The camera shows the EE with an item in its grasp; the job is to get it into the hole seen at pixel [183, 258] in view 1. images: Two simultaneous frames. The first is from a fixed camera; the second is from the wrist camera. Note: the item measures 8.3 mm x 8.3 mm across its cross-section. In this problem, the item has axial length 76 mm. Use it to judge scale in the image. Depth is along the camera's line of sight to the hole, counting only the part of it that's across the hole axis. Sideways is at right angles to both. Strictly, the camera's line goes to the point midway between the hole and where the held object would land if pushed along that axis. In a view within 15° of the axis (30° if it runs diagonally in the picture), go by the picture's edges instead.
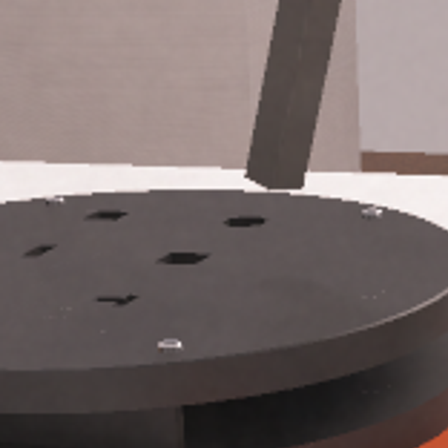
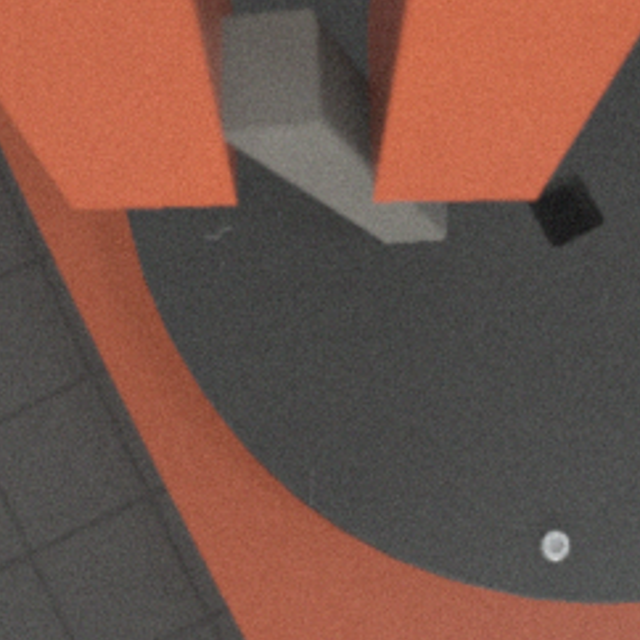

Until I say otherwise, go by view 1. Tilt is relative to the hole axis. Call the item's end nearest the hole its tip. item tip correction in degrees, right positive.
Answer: 13
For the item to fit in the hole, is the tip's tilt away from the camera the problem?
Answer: Yes
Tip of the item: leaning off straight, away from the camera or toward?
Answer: Away
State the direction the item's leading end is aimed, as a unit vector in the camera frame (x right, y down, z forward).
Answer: [-0.15, 0.92, 0.37]
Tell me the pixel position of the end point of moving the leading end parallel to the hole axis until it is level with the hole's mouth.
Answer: [277, 272]
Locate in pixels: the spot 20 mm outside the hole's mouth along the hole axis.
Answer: [177, 156]
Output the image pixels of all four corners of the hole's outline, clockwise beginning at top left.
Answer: [153, 262], [171, 252], [212, 254], [194, 265]
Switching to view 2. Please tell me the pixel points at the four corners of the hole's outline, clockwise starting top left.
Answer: [523, 196], [576, 169], [606, 222], [553, 250]
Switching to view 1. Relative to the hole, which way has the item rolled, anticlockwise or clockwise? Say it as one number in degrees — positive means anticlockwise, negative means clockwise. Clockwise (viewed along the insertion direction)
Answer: -26
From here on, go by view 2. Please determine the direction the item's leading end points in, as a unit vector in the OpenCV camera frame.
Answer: [0.20, 0.05, 0.98]
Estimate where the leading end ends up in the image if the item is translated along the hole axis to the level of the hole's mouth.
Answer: [404, 239]
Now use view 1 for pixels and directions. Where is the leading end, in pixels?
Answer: [273, 182]
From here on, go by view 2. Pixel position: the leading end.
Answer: [413, 208]
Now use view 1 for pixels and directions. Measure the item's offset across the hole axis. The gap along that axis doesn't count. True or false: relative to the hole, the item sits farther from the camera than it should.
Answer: False
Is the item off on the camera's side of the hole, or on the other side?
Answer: the camera's side
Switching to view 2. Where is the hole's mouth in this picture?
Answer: [565, 209]
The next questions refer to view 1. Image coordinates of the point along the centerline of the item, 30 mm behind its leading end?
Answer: [305, 25]
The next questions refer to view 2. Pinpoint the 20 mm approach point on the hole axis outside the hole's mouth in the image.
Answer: [594, 170]
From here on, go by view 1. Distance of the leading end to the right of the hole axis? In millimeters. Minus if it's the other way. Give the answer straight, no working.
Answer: 18
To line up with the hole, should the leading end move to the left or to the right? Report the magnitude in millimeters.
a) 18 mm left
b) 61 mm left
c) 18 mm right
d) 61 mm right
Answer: a
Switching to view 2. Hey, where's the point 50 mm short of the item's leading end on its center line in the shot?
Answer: [333, 136]
